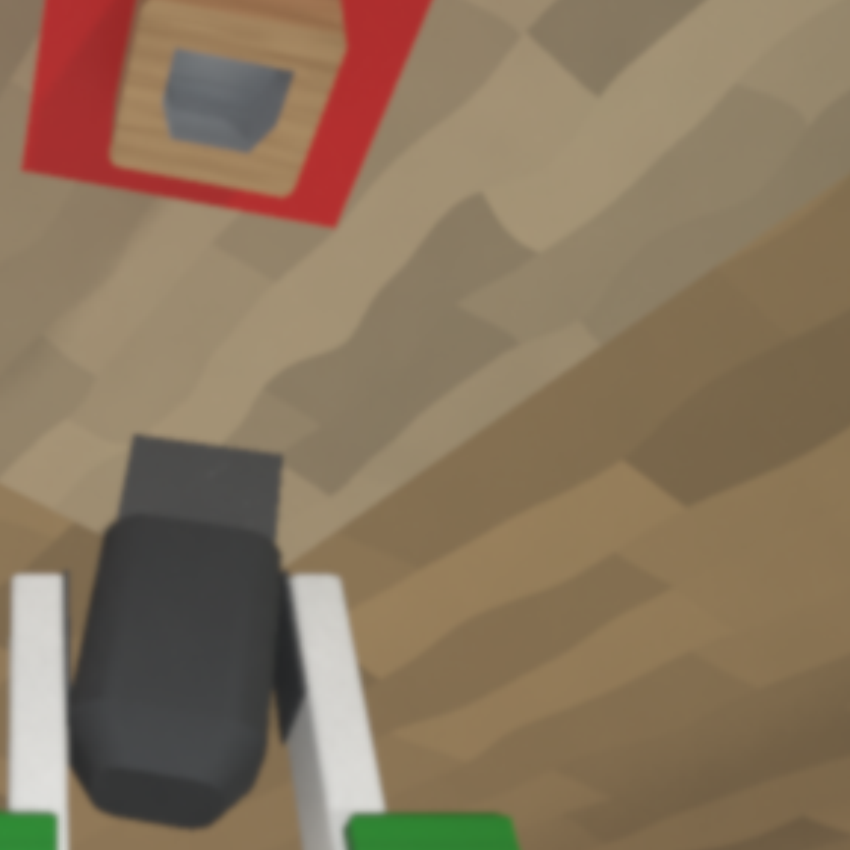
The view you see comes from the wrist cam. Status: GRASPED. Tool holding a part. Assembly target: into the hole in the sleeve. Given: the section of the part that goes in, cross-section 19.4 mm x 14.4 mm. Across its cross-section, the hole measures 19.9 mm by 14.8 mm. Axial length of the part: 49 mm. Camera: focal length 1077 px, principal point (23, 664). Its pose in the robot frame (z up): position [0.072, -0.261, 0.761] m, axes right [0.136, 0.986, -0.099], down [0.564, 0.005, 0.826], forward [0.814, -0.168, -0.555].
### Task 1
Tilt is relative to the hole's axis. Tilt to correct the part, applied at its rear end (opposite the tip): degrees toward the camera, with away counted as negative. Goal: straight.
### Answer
-2°
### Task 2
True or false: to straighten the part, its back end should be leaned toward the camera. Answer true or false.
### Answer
false
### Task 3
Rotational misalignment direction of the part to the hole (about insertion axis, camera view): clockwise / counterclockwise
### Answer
counterclockwise
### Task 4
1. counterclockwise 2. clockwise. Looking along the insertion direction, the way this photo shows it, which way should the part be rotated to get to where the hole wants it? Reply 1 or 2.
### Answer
2
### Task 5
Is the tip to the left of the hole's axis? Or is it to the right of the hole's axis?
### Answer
left
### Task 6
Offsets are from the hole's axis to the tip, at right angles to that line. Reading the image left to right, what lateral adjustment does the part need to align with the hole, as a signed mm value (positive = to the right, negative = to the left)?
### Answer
+3.1 mm
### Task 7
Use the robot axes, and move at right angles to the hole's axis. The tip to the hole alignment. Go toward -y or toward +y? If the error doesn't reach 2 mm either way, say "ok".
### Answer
+y
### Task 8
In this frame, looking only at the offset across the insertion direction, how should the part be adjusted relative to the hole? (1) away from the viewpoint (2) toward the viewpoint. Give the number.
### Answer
2
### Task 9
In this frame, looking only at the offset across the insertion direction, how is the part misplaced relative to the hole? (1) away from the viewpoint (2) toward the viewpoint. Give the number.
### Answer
1
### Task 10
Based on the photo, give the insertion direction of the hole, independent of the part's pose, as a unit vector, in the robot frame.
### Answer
[0.00, 0.00, -1.00]
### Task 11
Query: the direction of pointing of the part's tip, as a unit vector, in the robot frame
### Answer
[0.03, 0.09, -1.00]
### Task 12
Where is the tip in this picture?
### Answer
(200, 481)
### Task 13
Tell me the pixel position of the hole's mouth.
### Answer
(222, 104)
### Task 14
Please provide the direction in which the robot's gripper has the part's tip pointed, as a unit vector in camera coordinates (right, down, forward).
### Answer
[0.19, -0.80, 0.56]
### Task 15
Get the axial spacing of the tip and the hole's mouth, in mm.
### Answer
77.2
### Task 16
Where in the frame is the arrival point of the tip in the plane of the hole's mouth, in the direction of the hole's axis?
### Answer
(203, 157)
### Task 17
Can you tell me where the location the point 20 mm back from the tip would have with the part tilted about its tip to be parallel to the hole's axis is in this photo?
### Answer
(199, 600)
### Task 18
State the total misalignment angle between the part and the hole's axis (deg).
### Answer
6
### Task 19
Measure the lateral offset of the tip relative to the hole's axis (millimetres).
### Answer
9.5
